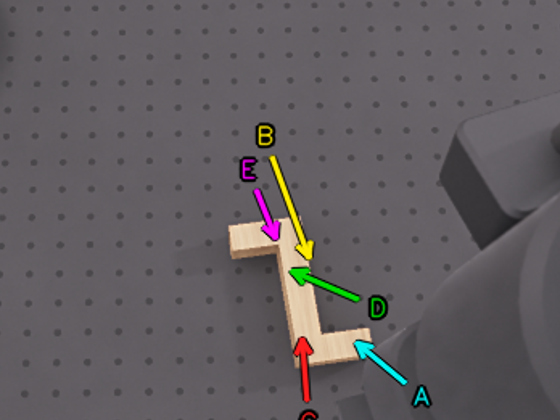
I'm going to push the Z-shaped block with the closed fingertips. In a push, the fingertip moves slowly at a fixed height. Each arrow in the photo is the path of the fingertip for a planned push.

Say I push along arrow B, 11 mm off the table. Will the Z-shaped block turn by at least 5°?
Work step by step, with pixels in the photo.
The push goes from (272, 157) to (308, 256).
In the photo, it goes mostly down.
The center of mass is at (297, 292).
The push's line passes right of the center of mass.
Pushing down, right of the center of mass, turns it clockwise.
Answer: Yes.
